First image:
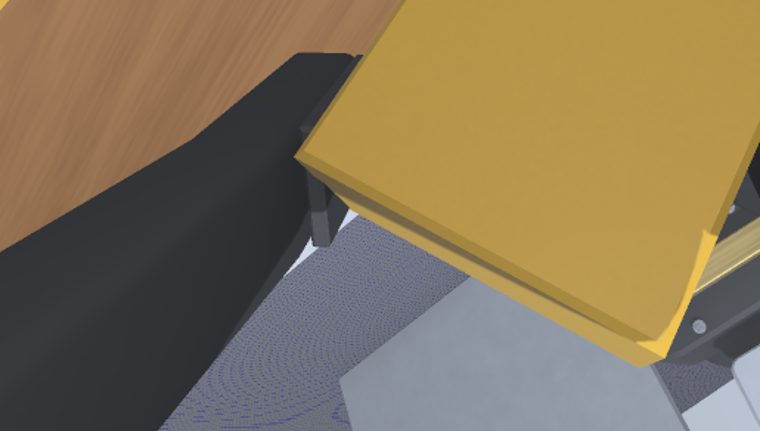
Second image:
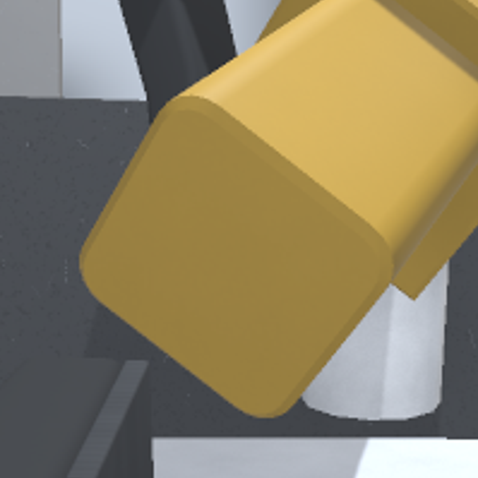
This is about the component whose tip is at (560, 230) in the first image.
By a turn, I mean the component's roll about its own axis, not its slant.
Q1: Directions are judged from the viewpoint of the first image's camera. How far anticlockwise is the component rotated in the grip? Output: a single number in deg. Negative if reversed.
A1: -26.1
